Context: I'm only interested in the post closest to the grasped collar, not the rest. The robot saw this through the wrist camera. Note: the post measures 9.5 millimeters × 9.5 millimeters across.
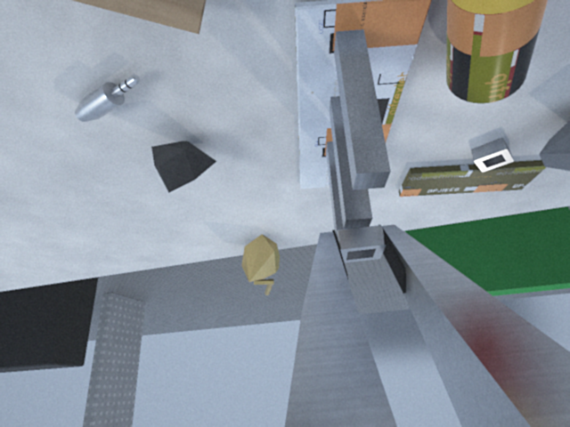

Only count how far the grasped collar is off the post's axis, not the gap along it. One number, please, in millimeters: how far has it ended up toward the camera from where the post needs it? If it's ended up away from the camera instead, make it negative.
-3.1 mm

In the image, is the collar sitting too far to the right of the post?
No

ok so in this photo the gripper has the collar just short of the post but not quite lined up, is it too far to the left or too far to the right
too far to the left

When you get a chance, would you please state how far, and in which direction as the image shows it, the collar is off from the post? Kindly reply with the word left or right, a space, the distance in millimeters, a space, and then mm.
left 0.6 mm

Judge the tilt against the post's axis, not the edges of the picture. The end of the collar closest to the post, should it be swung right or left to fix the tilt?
It should be swung right.

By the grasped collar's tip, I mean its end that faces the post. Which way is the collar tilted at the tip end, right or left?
Left

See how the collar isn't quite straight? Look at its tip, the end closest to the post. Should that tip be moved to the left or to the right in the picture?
Right
